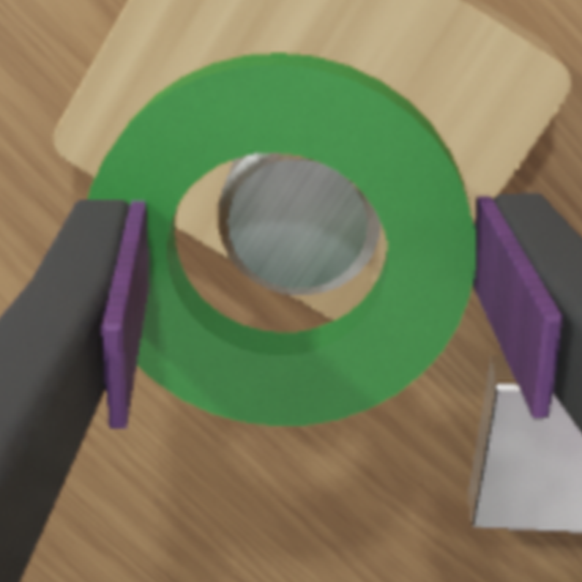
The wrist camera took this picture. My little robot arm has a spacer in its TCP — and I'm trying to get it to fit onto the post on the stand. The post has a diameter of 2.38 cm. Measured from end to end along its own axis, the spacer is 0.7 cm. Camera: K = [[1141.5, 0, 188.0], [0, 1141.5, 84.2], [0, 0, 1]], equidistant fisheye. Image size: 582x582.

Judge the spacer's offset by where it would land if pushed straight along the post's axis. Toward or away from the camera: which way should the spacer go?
Away from the camera

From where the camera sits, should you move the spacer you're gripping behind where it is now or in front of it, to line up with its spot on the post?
Behind

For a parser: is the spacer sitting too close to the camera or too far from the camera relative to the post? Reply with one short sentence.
It is too close to the camera.

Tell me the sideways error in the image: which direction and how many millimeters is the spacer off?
Left, 2 mm
